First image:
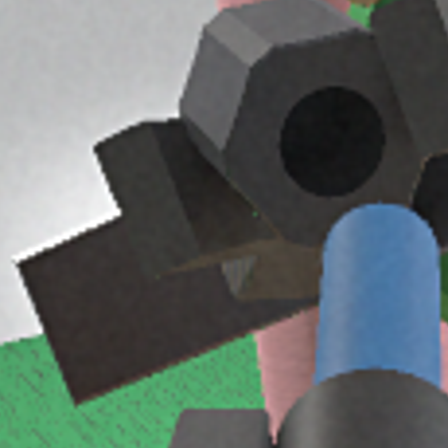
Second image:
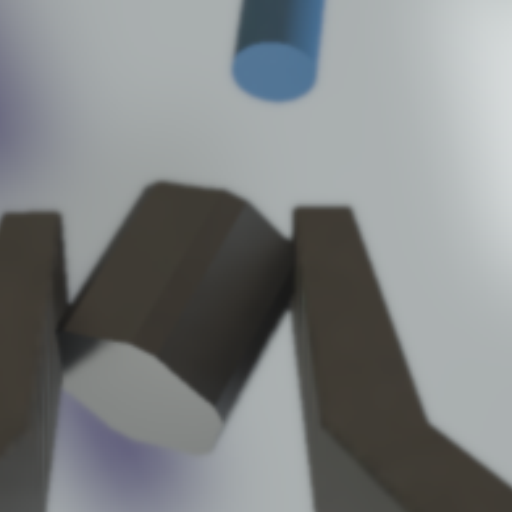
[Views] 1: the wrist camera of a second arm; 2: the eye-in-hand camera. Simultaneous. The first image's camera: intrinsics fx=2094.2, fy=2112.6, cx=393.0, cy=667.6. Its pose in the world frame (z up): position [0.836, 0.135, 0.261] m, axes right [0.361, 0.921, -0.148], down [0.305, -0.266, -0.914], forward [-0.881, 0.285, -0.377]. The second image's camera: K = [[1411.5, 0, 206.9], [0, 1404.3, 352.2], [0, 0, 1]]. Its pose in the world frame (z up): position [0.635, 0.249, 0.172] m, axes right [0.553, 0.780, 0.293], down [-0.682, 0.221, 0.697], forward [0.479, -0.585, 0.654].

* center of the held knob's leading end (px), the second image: (221, 243)
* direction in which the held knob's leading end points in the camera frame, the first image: [0.29, 0.44, -0.85]
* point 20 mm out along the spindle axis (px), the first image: (384, 138)
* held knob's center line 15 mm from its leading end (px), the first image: (279, 97)
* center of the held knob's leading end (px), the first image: (332, 142)
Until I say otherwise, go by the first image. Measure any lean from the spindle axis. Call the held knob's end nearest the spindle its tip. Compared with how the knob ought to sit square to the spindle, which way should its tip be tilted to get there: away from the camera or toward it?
Away from the camera
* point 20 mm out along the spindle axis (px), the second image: (248, 268)
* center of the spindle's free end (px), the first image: (381, 258)
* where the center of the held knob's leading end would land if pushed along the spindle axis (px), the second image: (243, 93)
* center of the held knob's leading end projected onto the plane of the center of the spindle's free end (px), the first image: (324, 237)
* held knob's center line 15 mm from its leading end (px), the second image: (134, 390)
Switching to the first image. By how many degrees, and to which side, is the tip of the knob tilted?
17° to the right
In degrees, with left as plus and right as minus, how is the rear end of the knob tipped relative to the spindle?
+17°
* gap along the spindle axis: 15.8 mm
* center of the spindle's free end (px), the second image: (274, 73)
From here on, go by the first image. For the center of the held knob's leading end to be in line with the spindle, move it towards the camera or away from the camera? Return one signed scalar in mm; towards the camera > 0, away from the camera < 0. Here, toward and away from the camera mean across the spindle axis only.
-1.1
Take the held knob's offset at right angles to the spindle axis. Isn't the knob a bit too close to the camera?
Yes
